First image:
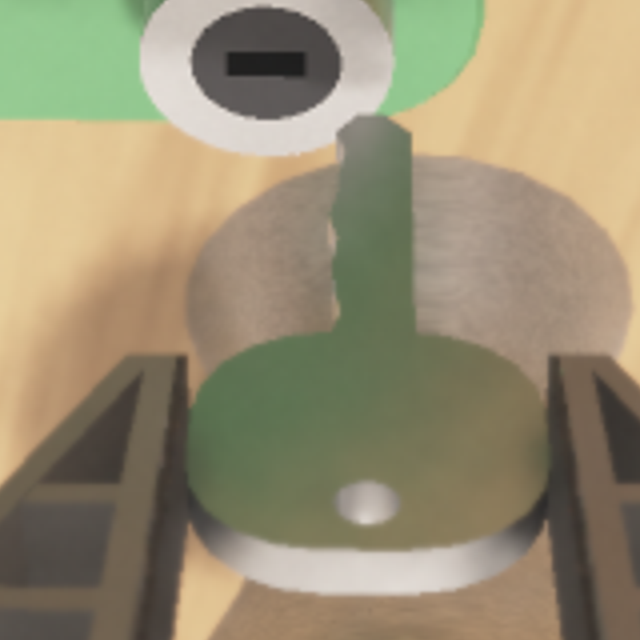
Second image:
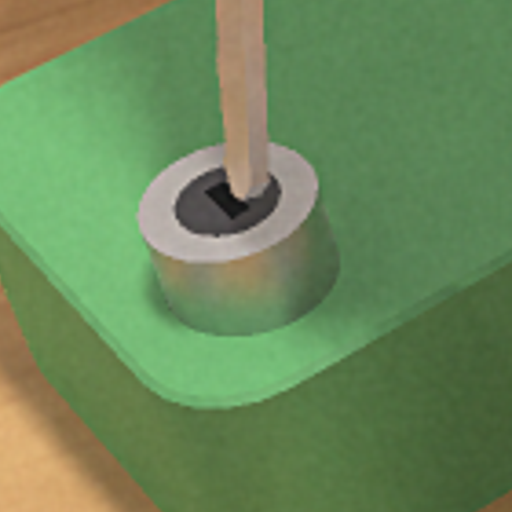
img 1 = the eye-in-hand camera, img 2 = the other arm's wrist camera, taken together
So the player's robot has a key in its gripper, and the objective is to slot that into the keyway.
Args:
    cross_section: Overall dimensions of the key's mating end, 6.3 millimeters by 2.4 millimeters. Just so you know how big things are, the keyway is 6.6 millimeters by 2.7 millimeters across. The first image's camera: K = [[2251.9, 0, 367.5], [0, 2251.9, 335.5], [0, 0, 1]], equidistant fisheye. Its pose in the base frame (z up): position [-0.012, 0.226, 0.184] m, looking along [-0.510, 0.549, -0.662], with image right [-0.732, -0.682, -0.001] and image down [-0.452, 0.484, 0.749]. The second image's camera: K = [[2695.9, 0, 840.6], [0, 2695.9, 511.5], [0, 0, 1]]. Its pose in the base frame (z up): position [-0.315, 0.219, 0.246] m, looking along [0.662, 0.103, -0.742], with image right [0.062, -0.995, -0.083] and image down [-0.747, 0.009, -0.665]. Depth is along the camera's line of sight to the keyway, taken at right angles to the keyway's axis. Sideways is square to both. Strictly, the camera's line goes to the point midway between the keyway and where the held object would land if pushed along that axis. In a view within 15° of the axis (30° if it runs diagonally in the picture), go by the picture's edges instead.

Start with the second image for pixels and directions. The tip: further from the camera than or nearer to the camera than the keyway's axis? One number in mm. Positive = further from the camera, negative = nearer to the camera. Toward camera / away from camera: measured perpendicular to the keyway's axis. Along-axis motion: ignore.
-8.2
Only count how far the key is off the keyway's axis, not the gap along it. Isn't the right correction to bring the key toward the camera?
No
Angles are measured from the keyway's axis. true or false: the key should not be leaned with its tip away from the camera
false
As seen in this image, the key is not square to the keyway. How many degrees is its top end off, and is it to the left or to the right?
13 degrees, to the right
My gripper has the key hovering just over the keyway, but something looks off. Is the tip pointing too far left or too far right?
Too far left.
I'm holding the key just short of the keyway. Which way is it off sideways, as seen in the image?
Right.
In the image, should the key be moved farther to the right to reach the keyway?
No
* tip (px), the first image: (370, 126)
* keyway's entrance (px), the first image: (266, 64)
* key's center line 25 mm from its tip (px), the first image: (369, 302)
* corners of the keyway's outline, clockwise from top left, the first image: (225, 51), (306, 52), (306, 76), (226, 76)
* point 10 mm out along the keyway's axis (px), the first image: (261, 149)
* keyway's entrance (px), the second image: (227, 200)
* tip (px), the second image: (246, 193)
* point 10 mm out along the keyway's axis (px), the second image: (205, 132)
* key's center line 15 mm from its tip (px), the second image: (241, 75)
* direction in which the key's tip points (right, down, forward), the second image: [-0.10, 0.77, 0.63]
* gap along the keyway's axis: 6.7 mm
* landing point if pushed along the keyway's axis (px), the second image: (261, 238)
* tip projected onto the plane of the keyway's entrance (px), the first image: (370, 69)
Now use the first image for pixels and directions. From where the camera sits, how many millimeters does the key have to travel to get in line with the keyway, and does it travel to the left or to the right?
8.5 mm, to the left
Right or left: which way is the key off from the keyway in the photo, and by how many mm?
Right, 8.5 mm
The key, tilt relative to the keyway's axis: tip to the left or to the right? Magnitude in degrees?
1° right
